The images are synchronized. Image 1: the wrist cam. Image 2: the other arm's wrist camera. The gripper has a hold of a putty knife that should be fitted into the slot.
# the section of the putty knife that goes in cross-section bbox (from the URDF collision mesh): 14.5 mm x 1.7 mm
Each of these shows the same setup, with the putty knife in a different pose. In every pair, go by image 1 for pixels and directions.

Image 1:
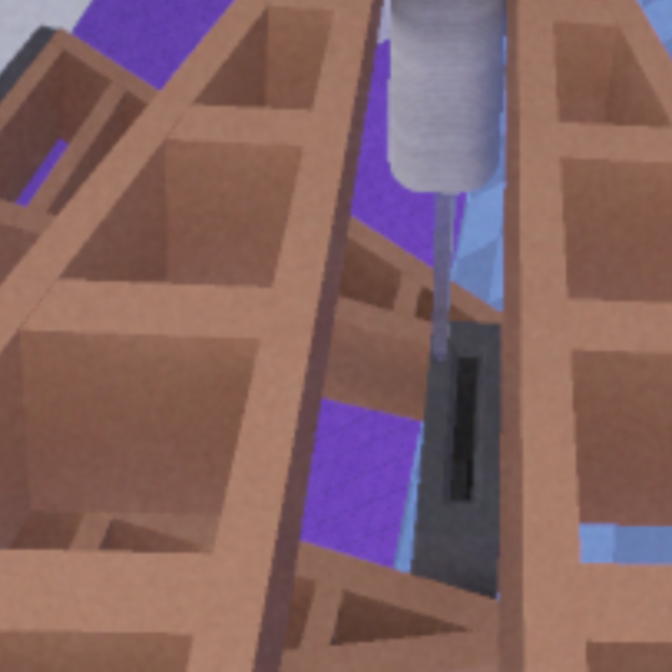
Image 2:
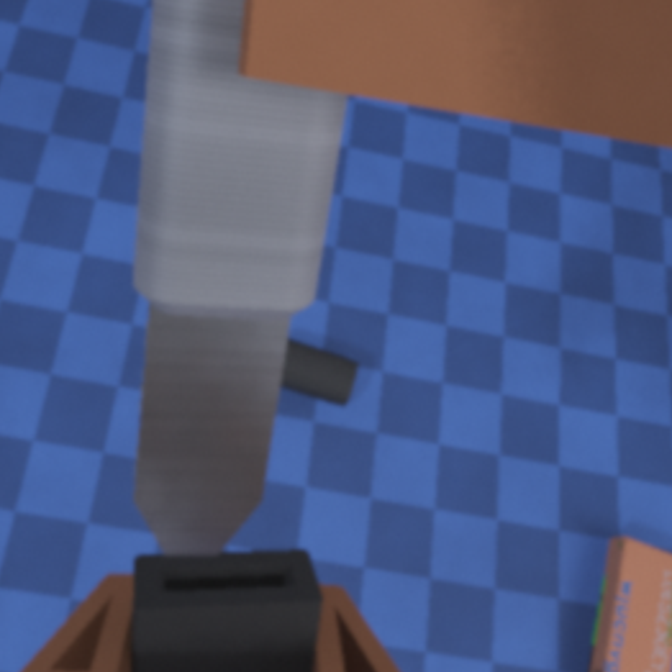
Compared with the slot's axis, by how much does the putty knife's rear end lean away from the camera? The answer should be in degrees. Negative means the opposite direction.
-2
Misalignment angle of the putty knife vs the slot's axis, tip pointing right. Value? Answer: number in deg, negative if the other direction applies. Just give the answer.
3

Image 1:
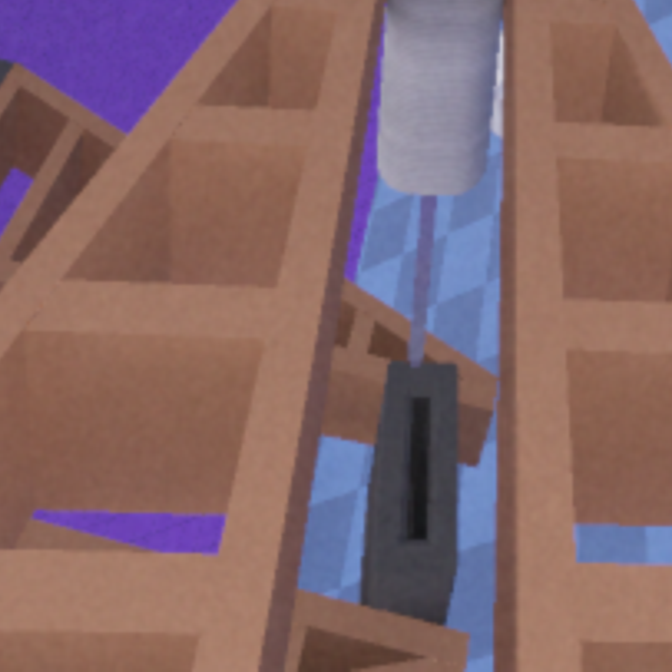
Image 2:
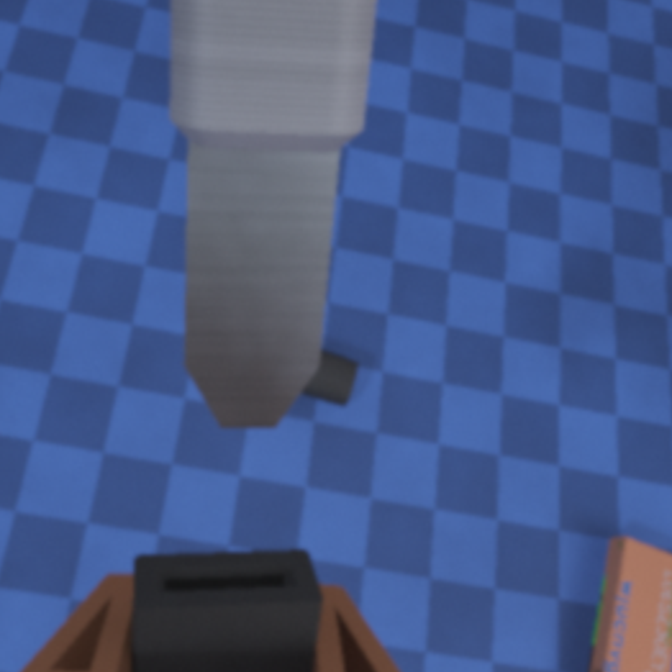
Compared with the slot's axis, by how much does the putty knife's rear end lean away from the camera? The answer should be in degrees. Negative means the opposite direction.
1
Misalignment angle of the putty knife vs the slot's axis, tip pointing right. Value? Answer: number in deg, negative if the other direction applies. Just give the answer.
4

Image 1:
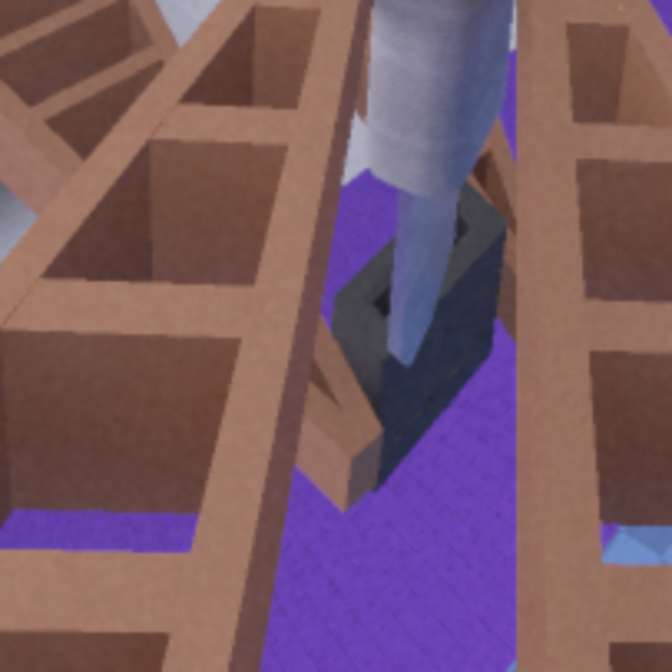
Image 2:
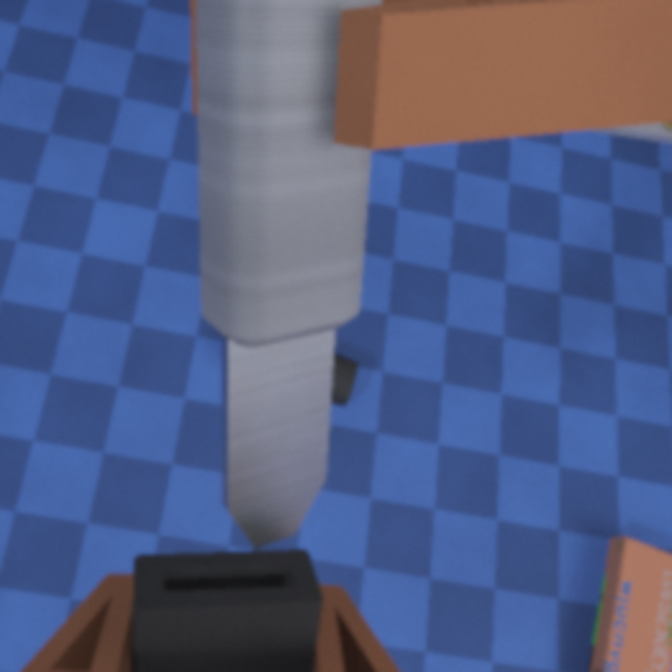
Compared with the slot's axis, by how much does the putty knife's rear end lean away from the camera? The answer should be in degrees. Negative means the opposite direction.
6
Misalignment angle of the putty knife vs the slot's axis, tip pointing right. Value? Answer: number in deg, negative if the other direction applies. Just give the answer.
0
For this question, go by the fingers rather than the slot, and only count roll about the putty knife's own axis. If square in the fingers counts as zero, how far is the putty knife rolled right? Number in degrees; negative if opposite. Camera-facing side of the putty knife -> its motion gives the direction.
-21

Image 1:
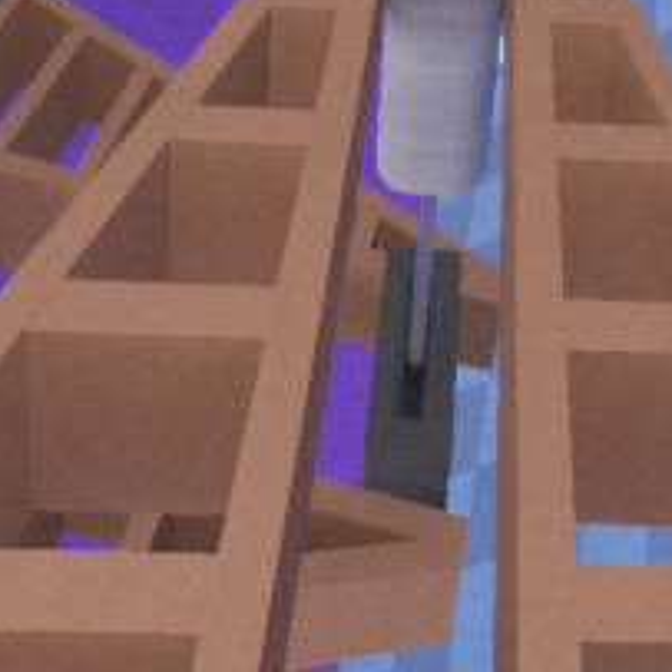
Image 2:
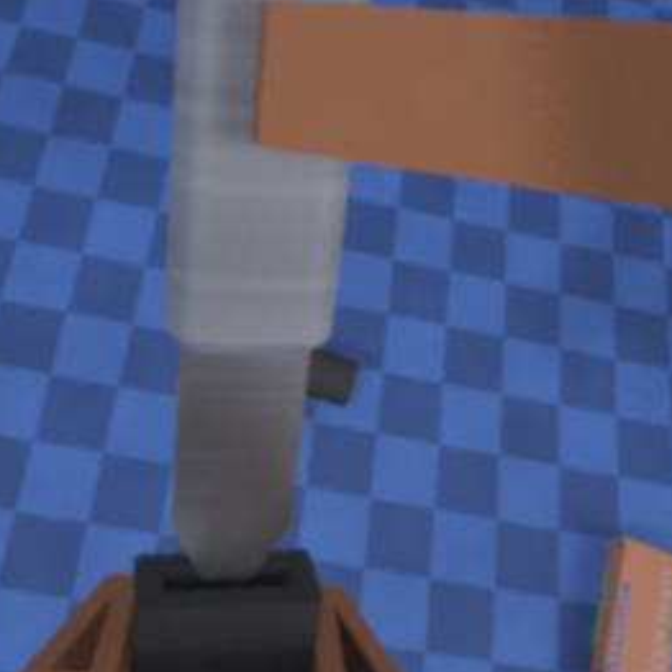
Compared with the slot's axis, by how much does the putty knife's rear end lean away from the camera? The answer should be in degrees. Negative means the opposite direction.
0
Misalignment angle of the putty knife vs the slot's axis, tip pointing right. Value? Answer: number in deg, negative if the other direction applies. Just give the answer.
0
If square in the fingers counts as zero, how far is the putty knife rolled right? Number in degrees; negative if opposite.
0
